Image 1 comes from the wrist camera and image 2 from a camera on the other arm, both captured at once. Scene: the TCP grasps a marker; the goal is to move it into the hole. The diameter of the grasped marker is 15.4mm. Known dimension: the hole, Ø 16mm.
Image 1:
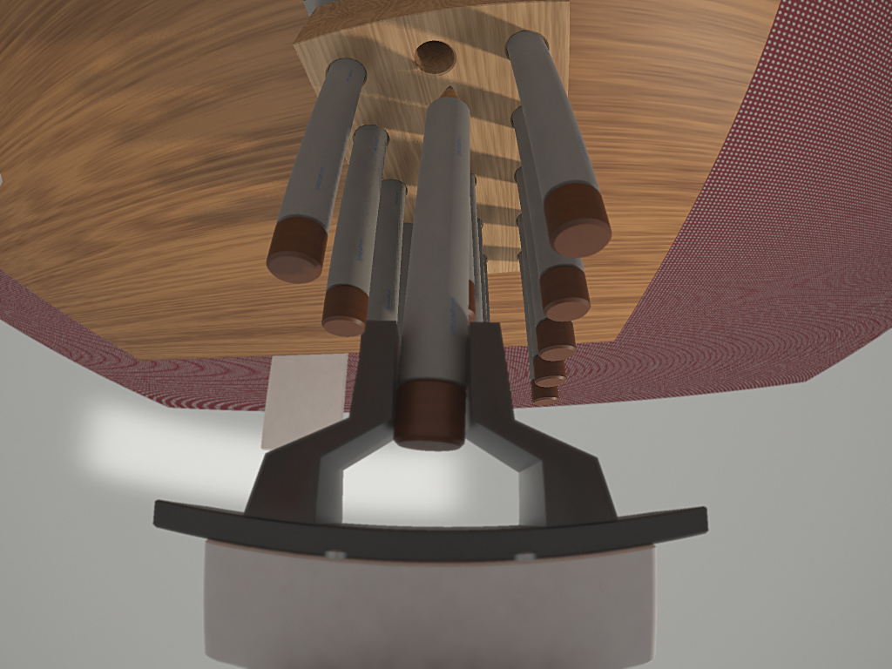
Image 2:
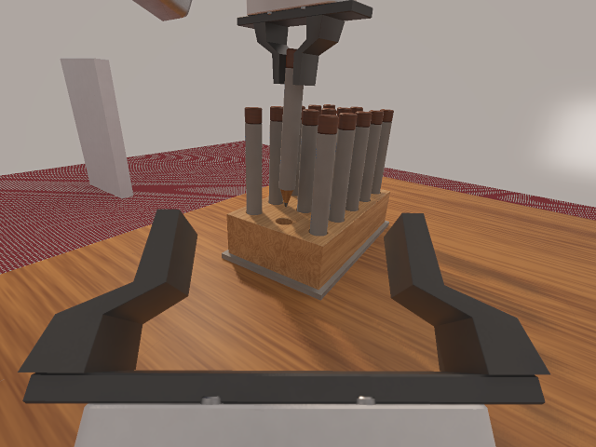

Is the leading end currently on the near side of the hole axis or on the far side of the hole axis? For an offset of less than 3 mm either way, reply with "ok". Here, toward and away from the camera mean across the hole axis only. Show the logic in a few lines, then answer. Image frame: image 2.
Image 2: leading end at (285, 206), hole at (284, 221)
Image 1: leading end at (450, 87), hole at (434, 58)
Let g be the gap along the axis, d the offset away from image 2's camera, and s the offset to the right in image 2
s ≈ 0.7 mm
In image 2 it looks 14.0 mm out along the axis: 0.91 g + 0.41 d = 14.0
In image 1 it looks 6.5 mm across the axis (right is positive): 0.71 d - 0.7 s = 6.5
Solving: g = 10.9 mm, d = 9.8 mm
=> Far side
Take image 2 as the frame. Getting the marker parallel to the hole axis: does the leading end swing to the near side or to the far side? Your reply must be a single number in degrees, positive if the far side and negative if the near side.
-2
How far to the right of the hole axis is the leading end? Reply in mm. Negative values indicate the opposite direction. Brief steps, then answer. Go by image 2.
Leading end at (285, 206), hole at (284, 221)
Gap along the axis ≈ 10.9 mm
Pushed straight in, it lands at (285, 217)
Its miss has a component of 0.7 px right
Scale that way ≈ 1.04 px/mm
Offset = 0.7 / 1.04 = 0.7 mm
=> 0.7
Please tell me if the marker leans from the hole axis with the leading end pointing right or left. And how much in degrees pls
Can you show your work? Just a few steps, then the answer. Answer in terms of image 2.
Leading end at (285, 206)
50 mm back along its center line: (289, 155)
If it were straight, that would be at (287, 154)
The difference has a component of 1.6 px right
At about 1.12 px/mm, that's 1.6 / 1.12 = 1.4 mm
Its tail end leans asin(1.4 / 50) = 2° that way, so its leading end points left
=> 2 degrees left
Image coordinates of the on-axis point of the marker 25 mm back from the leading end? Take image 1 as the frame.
(447, 123)
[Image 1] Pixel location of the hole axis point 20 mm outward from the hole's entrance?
(433, 82)
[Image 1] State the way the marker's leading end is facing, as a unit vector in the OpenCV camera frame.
[0.05, -0.91, 0.41]
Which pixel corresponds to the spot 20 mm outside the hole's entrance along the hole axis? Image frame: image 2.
(285, 201)
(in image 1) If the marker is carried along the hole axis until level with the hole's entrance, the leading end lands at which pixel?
(449, 74)
